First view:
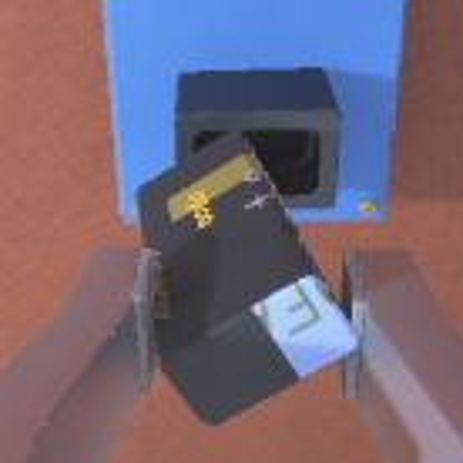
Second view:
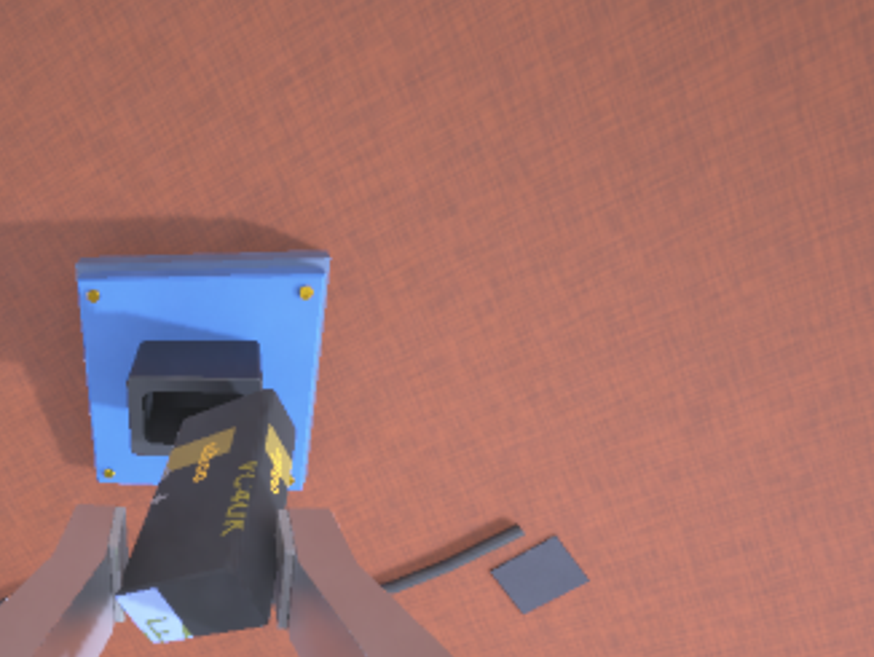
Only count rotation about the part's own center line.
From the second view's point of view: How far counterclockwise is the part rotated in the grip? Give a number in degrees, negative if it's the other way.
30

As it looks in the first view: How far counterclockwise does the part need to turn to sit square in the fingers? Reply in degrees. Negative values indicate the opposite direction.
-30

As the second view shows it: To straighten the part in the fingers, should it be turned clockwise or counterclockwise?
Clockwise
